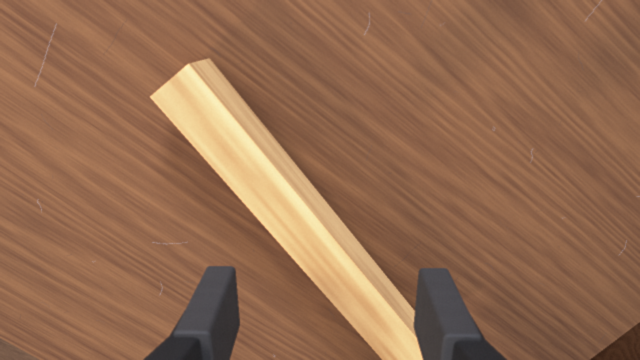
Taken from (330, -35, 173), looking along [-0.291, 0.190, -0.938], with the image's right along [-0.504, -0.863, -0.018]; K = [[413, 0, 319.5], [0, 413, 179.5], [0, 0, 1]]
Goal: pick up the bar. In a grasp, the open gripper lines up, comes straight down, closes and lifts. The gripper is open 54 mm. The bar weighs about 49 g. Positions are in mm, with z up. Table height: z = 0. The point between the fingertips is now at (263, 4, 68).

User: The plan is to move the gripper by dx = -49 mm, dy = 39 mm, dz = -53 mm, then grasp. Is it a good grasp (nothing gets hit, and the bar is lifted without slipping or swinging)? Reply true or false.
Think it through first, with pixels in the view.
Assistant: Open fingertips: (251, 336) and (364, 337)
Their height above the table: 14 mm
Way in: a finger hits the bar at (386, 339).
Answer: false

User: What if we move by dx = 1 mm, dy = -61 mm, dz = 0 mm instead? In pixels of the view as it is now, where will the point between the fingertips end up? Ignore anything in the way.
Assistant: (515, 205)

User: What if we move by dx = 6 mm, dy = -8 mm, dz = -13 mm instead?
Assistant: (337, 248)

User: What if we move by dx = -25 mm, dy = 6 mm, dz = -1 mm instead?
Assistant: (348, 357)

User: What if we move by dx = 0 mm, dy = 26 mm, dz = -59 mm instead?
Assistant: (277, 241)

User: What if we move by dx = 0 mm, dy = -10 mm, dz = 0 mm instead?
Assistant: (355, 284)
